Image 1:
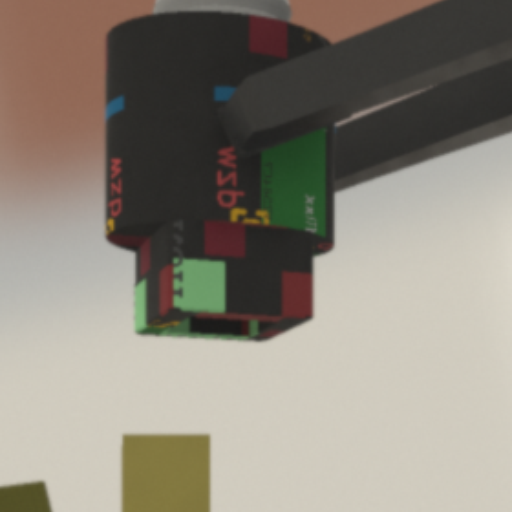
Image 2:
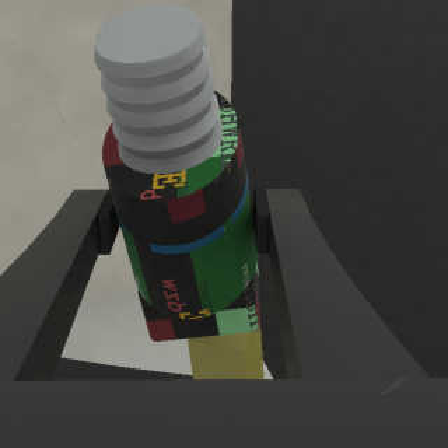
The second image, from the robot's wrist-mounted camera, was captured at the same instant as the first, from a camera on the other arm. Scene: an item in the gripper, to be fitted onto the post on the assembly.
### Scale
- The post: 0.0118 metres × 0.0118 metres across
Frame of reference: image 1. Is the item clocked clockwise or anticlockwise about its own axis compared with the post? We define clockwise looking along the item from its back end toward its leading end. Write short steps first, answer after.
Across its leading end, its midline runs from (150, 322) to (289, 331)
Matched to the post, that would run from (147, 326) to (294, 327)
So it's rolled about 17° anticlockwise
Final answer: anticlockwise

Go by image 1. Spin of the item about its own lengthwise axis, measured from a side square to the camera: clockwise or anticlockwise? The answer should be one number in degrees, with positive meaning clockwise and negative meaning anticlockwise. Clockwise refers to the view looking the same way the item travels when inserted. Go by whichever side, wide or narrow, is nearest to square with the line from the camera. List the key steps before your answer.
Across its leading end, its midline runs from (150, 322) to (289, 331)
Square to the camera, that would run from (147, 326) to (294, 327)
So it's rolled about 18° anticlockwise
Final answer: -18

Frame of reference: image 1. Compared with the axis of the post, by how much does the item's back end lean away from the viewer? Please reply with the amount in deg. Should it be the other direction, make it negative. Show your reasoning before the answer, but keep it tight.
Leading end at (221, 327)
30 mm back along its center line: (221, 107)
If it were straight, that would be at (221, 114)
The difference has a component of 7.1 px toward the viewer
At about 3.08 px/mm, that's 7.1 / 3.08 = 2.3 mm
Its back end leans asin(2.3 / 30) = 4° that way, so its leading end points away from the viewer
Final answer: -4

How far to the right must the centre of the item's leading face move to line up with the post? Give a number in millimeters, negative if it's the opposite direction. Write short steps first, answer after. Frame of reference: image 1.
Leading end at (221, 327), post at (167, 441)
Gap along the axis ≈ 15.9 mm
Pushed straight on, it lands at (221, 441)
Its miss has a component of 53.6 px to the right
Scale that way ≈ 7.22 px/mm
Offset = 53.6 / 7.22 = 7.4 mm
Final answer: -7.4
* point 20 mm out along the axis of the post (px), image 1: (167, 298)
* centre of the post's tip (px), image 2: (223, 324)
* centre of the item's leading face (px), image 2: (205, 296)
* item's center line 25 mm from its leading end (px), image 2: (183, 196)
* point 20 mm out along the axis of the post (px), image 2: (216, 254)
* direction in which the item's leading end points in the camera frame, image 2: [0.14, 0.81, 0.57]
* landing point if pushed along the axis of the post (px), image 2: (212, 351)
